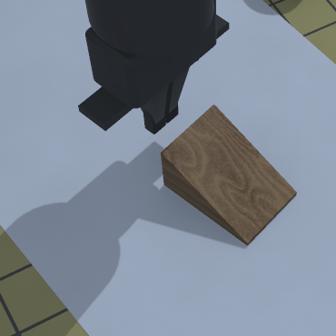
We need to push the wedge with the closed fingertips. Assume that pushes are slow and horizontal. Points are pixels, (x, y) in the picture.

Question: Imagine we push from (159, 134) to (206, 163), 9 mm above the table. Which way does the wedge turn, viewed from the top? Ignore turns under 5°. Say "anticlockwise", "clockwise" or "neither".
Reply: neither
